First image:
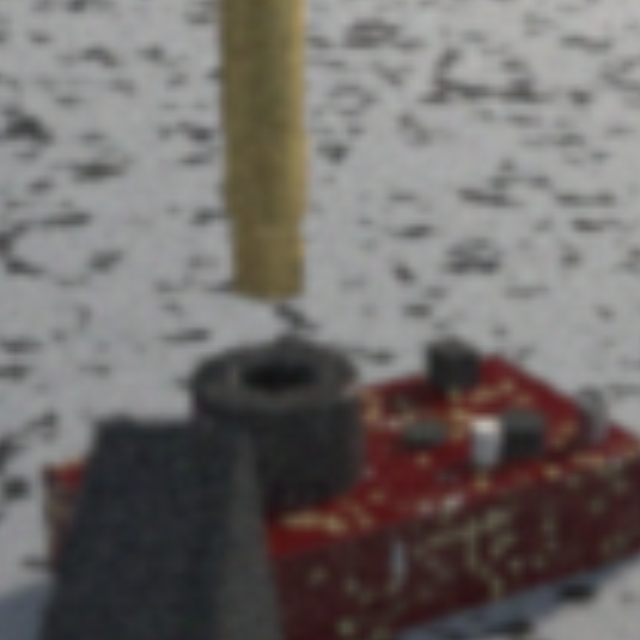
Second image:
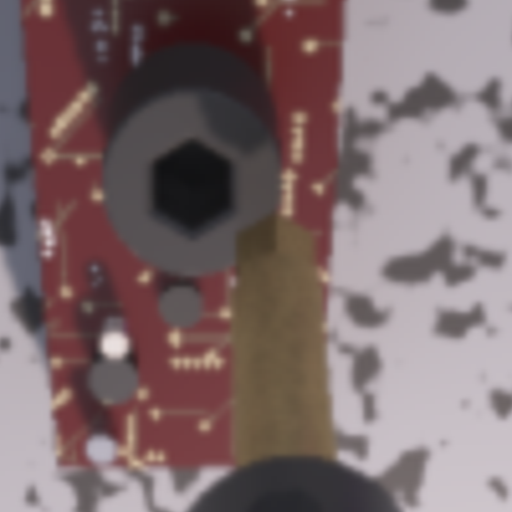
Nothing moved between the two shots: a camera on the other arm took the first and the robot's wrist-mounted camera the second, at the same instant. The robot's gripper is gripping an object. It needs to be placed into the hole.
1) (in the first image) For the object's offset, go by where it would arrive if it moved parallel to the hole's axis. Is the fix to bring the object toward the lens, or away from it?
Toward the lens, 10 mm.

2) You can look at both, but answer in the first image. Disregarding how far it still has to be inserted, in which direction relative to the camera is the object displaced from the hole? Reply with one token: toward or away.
away

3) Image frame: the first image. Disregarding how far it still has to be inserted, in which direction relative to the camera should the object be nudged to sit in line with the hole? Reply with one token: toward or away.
toward
